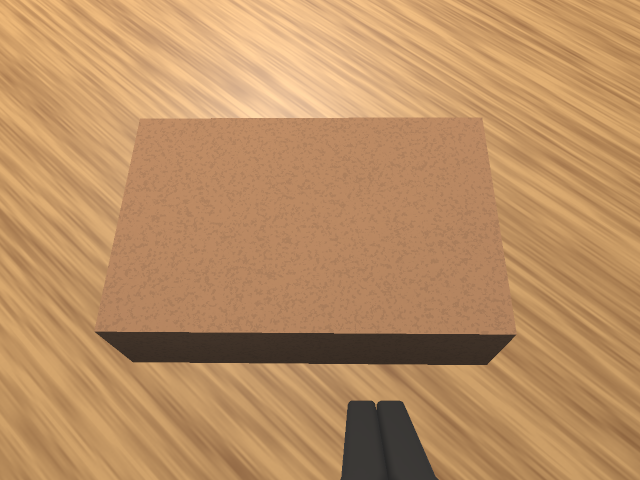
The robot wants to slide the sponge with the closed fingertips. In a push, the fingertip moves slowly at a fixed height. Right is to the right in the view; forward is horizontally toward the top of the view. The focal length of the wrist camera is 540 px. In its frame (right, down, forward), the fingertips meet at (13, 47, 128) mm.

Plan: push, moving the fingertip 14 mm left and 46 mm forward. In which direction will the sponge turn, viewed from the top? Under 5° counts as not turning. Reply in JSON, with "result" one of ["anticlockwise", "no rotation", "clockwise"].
{"result": "no rotation"}
